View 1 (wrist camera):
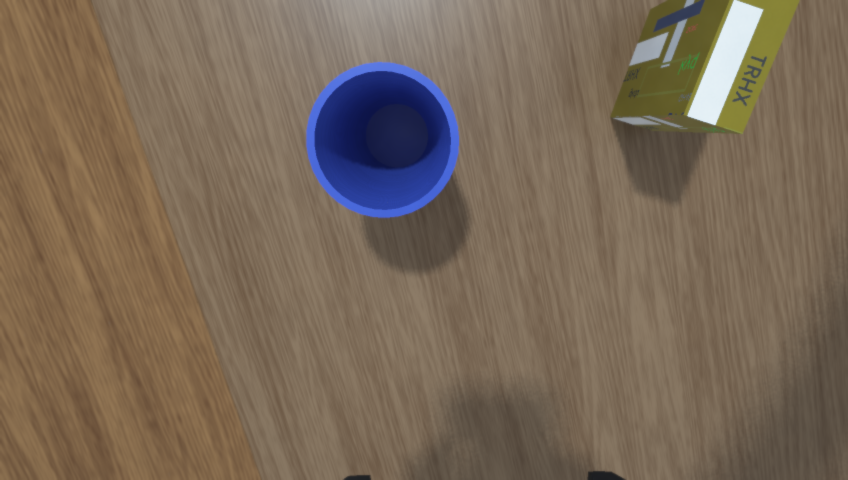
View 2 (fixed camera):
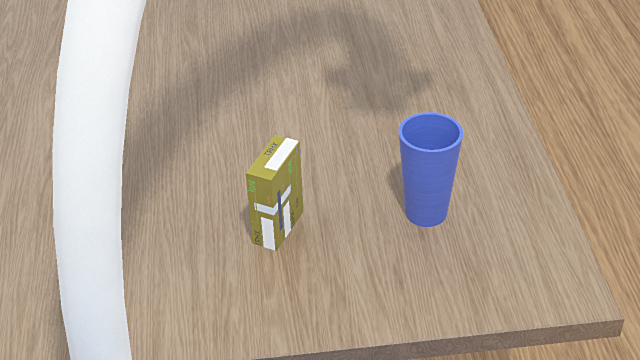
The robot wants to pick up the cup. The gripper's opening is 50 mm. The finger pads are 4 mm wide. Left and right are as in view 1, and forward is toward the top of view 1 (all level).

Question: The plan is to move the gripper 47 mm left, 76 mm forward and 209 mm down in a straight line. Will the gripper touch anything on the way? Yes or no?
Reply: Yes
